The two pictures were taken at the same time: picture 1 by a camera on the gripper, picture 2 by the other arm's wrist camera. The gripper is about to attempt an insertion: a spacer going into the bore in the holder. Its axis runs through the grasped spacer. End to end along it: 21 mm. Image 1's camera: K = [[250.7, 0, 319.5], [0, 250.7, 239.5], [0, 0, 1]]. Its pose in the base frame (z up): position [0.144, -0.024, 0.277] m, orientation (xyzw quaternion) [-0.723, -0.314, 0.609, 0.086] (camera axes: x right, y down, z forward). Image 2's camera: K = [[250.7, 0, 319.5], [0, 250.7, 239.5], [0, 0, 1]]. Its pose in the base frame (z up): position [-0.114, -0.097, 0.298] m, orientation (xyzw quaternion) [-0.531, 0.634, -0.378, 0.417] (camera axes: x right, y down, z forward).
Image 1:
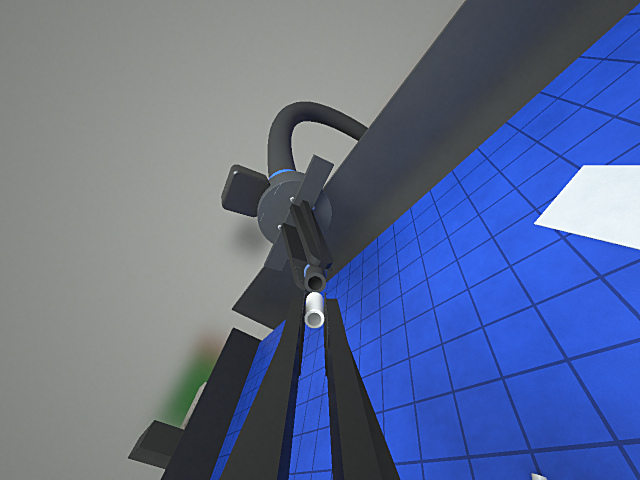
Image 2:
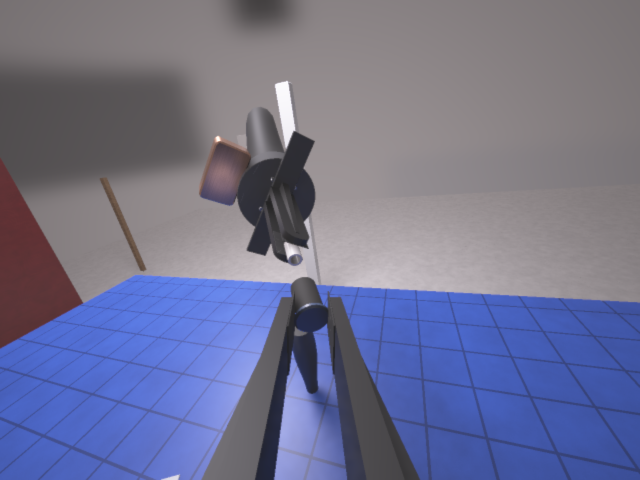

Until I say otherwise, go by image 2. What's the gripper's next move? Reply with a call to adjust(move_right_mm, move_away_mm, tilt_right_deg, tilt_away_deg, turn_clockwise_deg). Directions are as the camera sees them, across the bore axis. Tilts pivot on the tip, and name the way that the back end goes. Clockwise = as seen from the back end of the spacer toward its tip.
adjust(0.0, 0.0, 0, 0, 0)
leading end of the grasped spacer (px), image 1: (314, 300)
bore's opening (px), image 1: (315, 283)
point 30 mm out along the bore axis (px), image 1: (314, 302)
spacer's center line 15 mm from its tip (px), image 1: (314, 313)
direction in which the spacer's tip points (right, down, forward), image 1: [-0.01, -0.16, 0.99]
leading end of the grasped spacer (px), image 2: (295, 260)
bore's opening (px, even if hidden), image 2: (303, 287)
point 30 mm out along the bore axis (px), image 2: (294, 258)
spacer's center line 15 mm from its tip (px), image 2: (291, 248)
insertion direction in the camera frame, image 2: [0.24, 0.47, -0.85]
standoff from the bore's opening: 27.7 mm
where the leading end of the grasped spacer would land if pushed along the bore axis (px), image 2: (303, 287)
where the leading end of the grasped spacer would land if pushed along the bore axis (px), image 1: (315, 283)
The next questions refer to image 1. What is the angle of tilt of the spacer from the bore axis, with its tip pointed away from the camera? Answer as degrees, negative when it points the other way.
0
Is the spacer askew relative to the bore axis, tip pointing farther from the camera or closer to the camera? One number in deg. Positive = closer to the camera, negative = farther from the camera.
0
